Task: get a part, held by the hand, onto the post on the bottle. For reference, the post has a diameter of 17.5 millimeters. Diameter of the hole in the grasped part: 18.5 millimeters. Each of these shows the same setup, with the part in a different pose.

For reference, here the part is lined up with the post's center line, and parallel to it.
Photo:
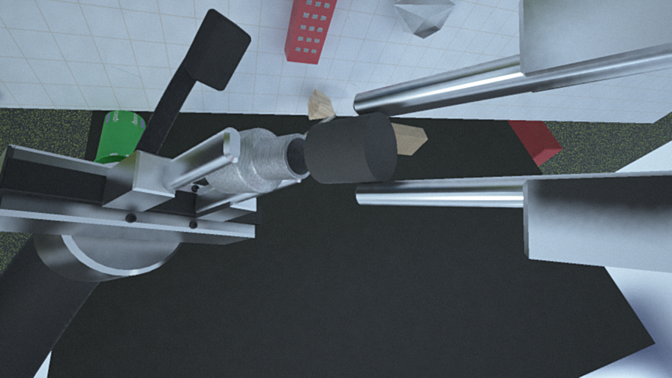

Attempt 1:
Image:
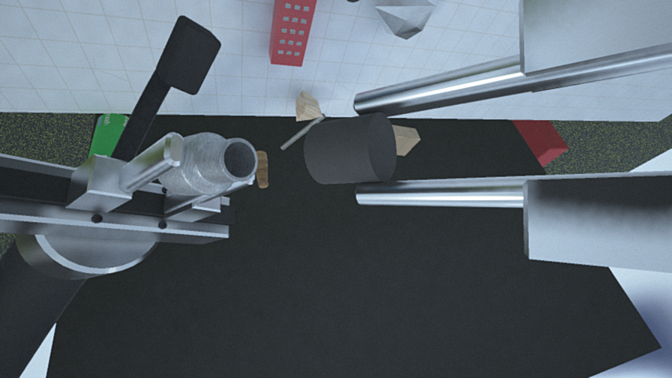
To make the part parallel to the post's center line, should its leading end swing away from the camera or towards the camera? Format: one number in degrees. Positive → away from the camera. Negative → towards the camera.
6

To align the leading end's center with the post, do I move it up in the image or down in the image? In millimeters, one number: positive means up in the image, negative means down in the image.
1.6

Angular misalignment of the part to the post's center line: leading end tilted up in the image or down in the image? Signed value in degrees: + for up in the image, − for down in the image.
1

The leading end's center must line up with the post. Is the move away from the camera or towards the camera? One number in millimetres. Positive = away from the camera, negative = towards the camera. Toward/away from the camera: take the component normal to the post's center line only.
-11.3

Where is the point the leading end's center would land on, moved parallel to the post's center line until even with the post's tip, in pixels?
[263, 160]

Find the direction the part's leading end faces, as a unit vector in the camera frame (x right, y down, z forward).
[-0.84, 0.03, 0.55]

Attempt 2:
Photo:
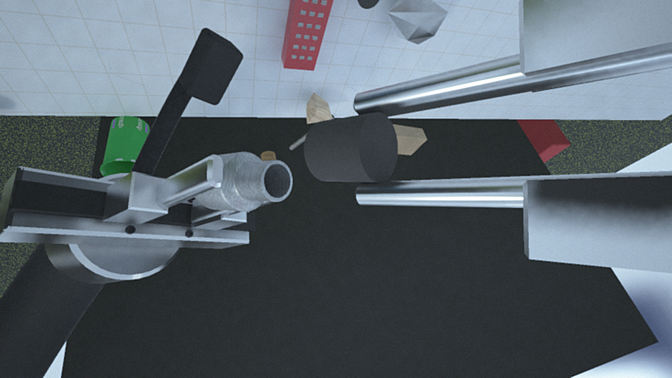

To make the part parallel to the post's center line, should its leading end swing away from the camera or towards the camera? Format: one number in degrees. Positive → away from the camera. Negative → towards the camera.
-3

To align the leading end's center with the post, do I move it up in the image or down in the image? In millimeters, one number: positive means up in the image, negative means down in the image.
-10.2

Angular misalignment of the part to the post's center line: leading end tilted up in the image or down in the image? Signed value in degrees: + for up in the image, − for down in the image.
2

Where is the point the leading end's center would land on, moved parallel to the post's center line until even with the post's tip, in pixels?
[277, 156]

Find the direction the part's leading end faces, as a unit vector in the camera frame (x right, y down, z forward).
[-0.74, -0.03, 0.67]

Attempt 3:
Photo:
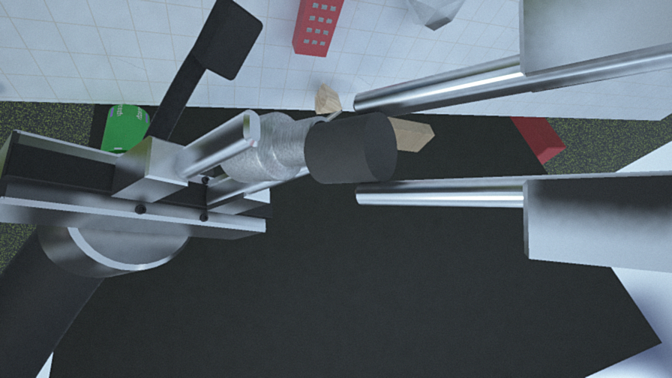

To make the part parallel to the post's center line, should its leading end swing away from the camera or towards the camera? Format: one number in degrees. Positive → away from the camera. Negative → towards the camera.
0

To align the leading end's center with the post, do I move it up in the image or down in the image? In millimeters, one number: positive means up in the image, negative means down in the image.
4.7

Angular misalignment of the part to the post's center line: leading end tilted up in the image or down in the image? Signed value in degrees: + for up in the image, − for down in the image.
0

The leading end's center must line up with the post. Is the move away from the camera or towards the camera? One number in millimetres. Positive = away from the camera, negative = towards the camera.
1.1

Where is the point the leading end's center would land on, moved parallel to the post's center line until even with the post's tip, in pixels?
[323, 153]

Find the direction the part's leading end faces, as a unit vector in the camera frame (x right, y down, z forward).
[-0.80, 0.02, 0.60]

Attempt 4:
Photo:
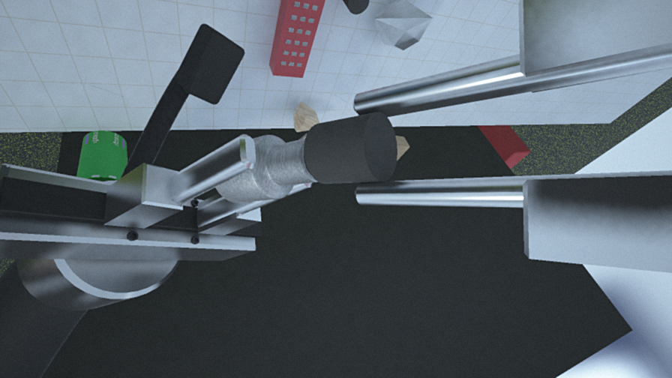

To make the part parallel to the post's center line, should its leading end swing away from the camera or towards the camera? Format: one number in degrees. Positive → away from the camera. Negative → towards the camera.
-5

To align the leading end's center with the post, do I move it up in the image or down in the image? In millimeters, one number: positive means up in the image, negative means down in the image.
-1.5

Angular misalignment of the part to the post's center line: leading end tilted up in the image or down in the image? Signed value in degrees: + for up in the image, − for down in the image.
3

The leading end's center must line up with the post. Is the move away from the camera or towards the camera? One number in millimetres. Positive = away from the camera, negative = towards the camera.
5.3

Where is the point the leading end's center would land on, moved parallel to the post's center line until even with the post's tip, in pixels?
[306, 157]

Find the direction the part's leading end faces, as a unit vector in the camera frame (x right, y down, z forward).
[-0.80, 0.02, 0.60]

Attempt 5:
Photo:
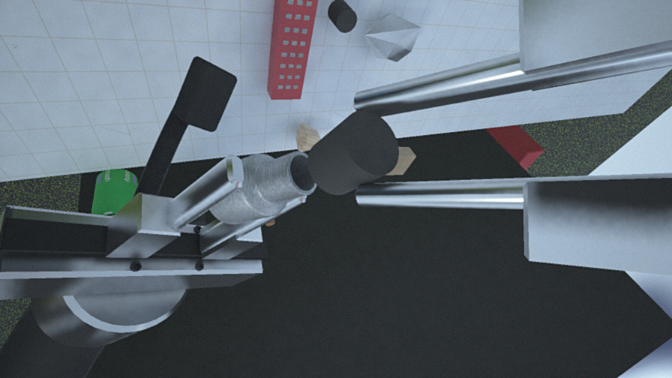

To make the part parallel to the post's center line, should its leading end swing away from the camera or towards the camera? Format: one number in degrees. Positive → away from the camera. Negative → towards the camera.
-19

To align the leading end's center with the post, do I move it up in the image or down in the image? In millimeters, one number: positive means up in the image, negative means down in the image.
1.3

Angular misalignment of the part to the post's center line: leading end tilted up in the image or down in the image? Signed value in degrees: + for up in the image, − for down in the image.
-9

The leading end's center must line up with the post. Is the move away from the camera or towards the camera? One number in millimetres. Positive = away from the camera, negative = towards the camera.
-2.9

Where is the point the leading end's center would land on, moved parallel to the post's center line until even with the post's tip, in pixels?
[309, 174]

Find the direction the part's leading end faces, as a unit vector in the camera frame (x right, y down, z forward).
[-0.52, 0.27, 0.81]

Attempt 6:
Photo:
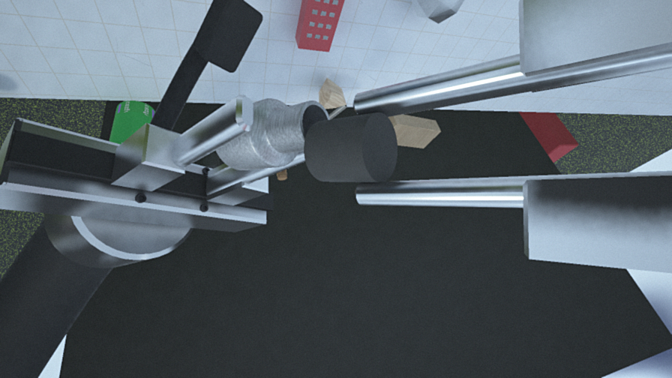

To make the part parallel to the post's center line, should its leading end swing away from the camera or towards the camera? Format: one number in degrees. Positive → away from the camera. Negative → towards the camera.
-1

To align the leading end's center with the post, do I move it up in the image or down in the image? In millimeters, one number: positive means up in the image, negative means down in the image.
9.8

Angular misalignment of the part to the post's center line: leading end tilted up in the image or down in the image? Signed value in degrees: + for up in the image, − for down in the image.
2

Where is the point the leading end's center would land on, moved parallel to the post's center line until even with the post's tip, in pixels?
[320, 151]

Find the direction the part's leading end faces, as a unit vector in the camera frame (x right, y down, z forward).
[-0.78, -0.03, 0.63]

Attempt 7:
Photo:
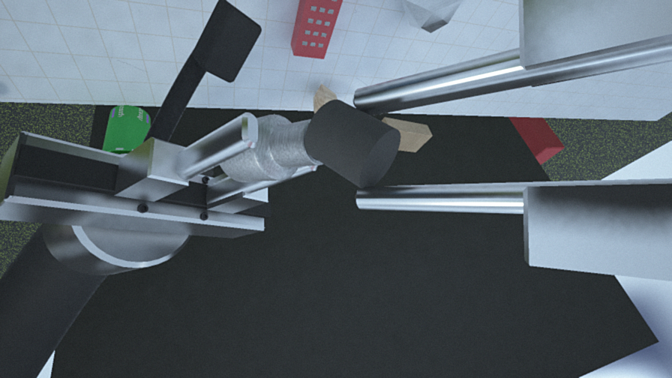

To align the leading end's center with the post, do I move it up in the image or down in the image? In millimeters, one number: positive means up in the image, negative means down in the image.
-4.2

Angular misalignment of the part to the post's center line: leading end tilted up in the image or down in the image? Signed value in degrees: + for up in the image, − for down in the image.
33

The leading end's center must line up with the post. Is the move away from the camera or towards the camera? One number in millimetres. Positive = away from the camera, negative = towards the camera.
3.8

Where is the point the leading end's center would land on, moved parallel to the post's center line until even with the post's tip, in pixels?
[310, 131]

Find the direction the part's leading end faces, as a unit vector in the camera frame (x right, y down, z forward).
[-0.75, -0.51, 0.42]
